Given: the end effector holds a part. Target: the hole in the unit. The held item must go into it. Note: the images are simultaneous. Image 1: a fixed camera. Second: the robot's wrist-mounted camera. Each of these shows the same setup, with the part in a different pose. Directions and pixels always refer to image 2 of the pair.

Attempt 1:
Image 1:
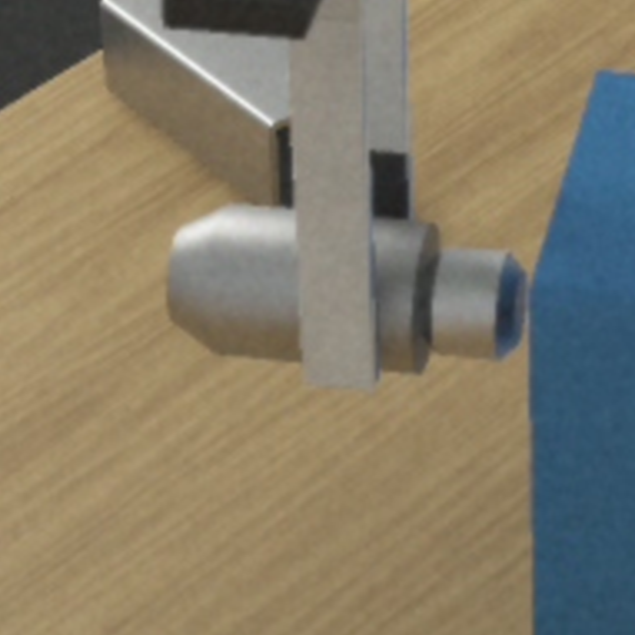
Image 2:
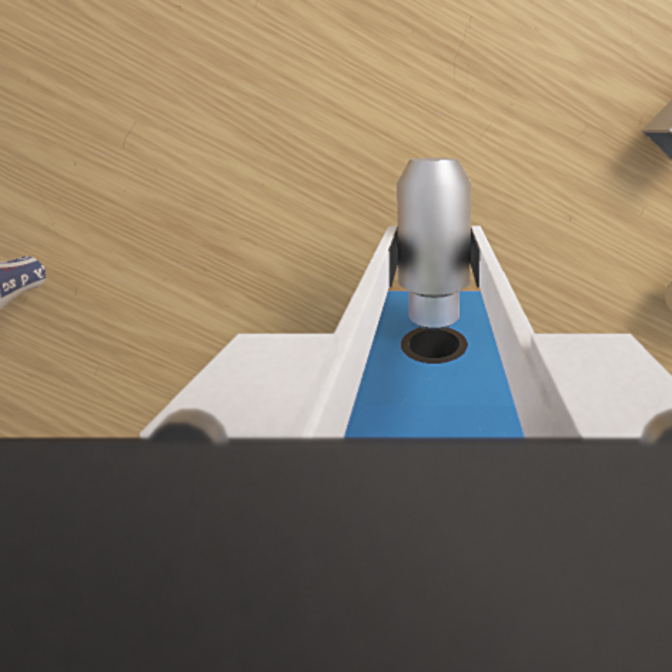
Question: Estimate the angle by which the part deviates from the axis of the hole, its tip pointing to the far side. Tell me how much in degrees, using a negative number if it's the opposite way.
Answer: 0

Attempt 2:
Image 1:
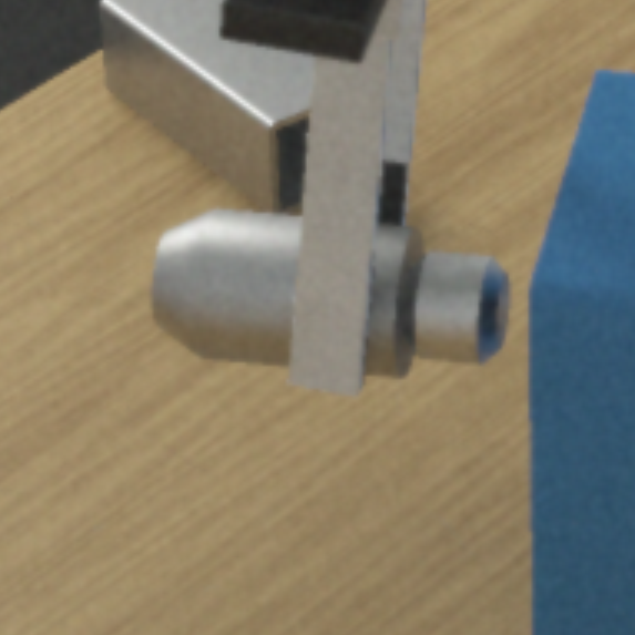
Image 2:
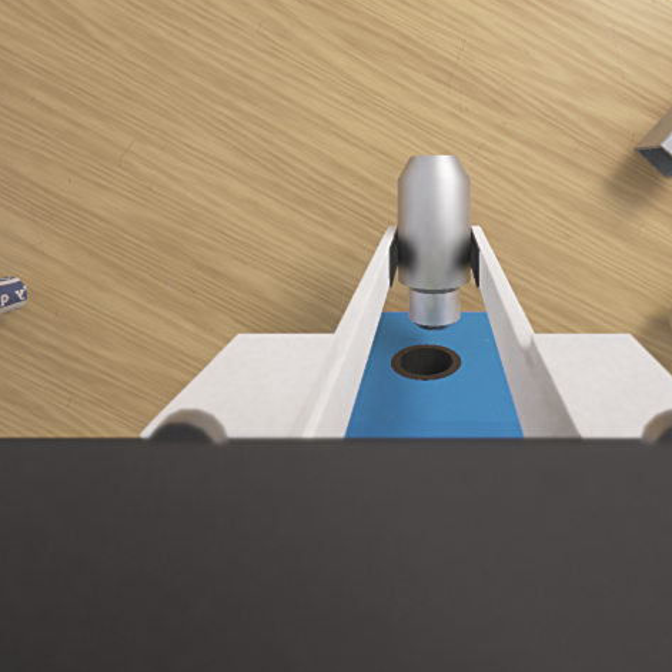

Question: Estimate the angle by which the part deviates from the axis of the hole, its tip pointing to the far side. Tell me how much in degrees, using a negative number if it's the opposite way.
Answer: 0

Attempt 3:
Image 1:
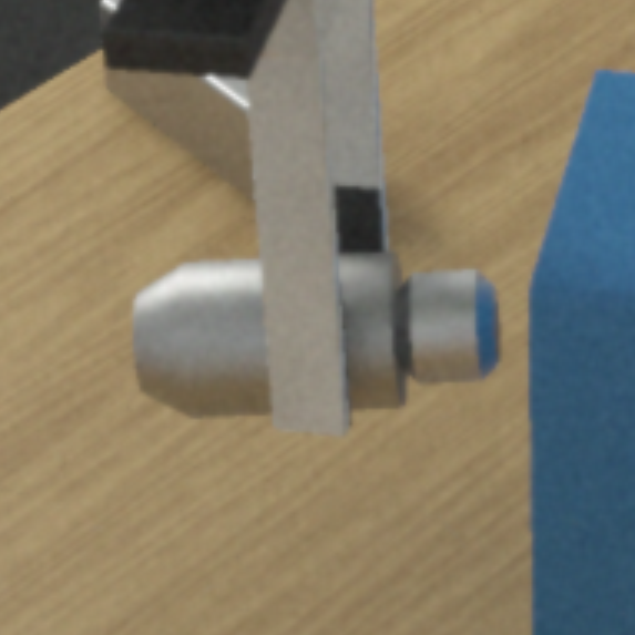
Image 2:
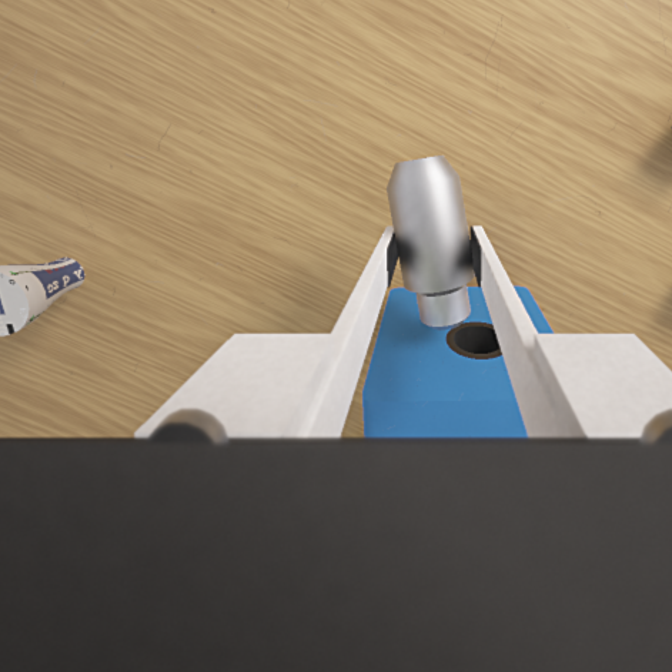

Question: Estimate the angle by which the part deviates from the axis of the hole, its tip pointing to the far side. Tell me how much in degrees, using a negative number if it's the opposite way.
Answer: -4

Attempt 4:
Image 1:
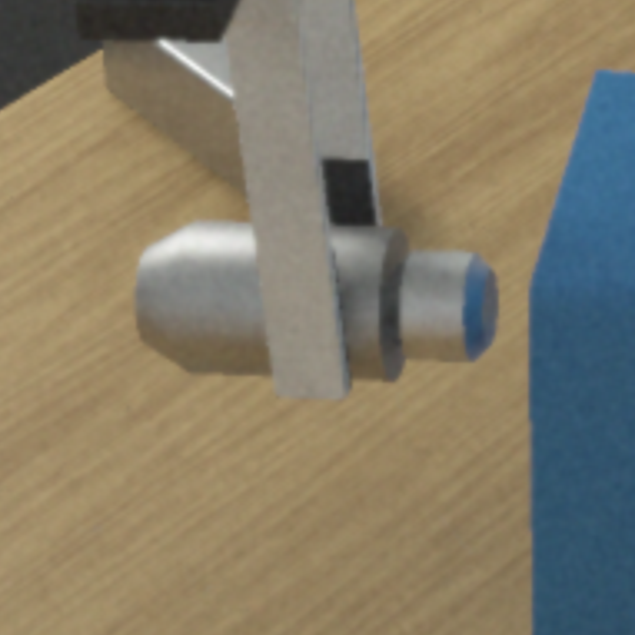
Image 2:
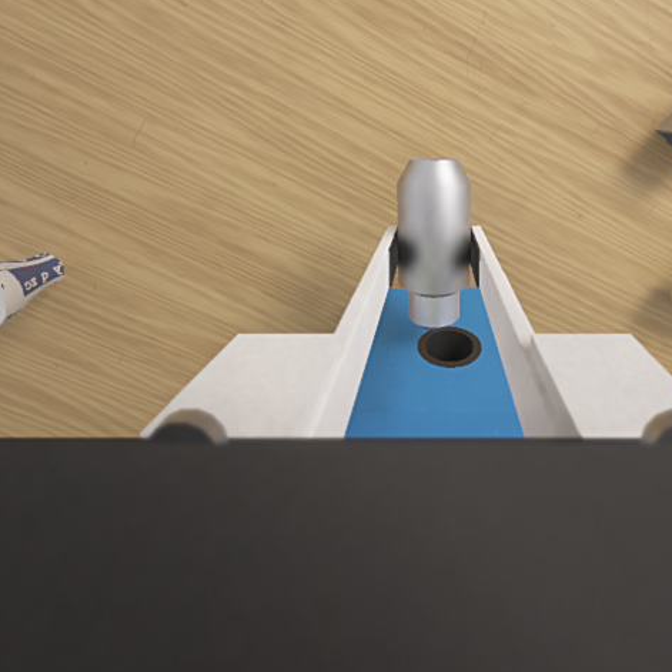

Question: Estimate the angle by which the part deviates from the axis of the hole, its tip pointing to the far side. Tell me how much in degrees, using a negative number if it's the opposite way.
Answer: -4
